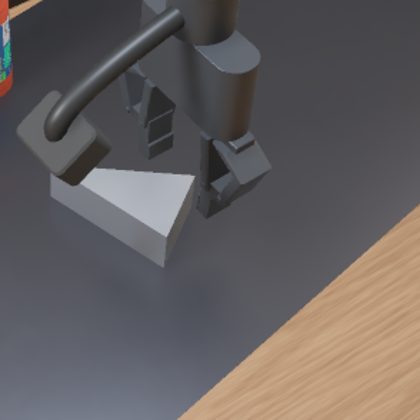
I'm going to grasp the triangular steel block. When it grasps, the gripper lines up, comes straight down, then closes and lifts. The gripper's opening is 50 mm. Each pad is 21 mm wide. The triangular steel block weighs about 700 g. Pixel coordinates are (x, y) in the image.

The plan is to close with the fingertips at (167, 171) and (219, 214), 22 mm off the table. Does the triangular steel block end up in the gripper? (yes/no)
no
